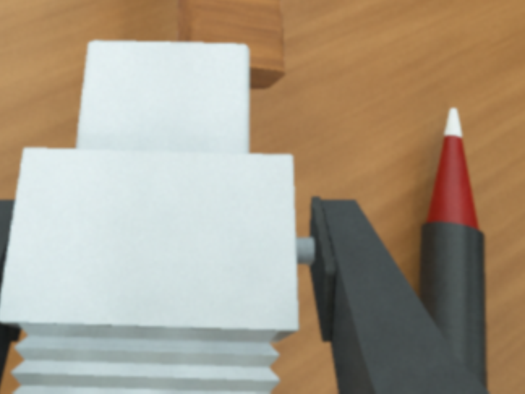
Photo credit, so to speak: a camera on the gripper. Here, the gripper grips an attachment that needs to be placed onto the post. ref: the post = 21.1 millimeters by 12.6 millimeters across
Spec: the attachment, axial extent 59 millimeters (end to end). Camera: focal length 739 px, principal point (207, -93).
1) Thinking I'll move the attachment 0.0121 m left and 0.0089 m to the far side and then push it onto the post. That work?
Not yet. That move goes the wrong way. Turn the attachment 19° clockwise, as seen from its back end. Shift the attachment 0.0121 m right and 0.0089 m to the far side. Then push it straight on.

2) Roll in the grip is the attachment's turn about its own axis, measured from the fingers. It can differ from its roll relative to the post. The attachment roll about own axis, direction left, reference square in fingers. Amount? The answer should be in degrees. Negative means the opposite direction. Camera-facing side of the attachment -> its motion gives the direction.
0

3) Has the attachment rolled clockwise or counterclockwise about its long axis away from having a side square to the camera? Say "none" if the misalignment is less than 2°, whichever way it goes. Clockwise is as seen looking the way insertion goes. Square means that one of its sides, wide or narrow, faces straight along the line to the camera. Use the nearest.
Counterclockwise

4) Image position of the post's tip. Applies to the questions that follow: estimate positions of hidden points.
(230, 75)

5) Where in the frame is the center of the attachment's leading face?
(170, 62)

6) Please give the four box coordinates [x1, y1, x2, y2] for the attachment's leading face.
[87, 39, 248, 83]

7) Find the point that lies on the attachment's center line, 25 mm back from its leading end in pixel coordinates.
(162, 197)

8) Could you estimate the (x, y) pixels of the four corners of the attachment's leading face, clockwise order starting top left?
(87, 39), (248, 43), (244, 83), (101, 79)

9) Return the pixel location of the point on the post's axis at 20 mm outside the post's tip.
(231, 176)

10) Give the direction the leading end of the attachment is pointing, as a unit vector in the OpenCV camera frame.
[0.03, -0.84, 0.54]

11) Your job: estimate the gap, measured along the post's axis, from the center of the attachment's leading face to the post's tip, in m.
0.0006

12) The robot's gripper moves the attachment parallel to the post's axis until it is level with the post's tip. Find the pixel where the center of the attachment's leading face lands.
(170, 60)

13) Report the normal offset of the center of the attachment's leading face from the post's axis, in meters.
0.0150
